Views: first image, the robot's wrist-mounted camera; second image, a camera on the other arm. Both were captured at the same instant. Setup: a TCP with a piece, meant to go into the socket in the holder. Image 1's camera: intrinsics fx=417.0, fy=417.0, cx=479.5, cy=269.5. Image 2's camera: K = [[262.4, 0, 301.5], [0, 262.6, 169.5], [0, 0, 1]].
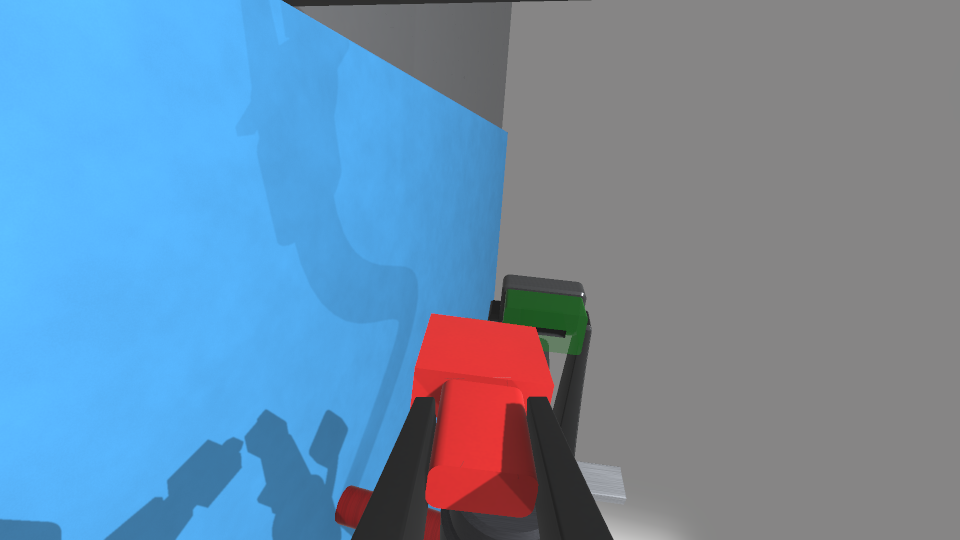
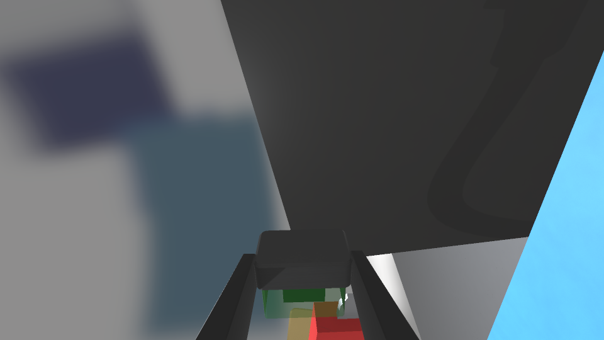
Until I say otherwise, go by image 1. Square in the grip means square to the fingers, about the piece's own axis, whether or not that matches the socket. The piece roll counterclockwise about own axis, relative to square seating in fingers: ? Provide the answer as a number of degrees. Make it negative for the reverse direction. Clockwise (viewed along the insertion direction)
-9
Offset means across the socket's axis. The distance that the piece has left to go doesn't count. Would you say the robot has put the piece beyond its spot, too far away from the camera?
No
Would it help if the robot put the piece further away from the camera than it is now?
Yes
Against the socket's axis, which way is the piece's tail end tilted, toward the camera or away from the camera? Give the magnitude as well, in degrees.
Toward, 7°
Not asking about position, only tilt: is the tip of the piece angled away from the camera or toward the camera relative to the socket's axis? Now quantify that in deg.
Away, 7°
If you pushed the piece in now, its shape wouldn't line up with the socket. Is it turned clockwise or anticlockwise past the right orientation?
It's turned clockwise past it.
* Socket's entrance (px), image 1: [543, 331]
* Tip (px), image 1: [480, 321]
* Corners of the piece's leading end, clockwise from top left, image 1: [465, 317], [496, 321], [495, 326], [465, 322]
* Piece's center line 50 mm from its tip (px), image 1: [481, 413]
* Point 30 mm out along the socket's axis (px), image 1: [548, 391]
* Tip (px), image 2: [360, 295]
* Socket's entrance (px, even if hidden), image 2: [304, 298]
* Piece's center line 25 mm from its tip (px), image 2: [350, 332]
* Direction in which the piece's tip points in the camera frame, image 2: [0.06, -0.86, -0.51]
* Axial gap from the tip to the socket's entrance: 0.0006 m
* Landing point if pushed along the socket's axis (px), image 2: [360, 294]
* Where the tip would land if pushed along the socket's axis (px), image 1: [480, 321]
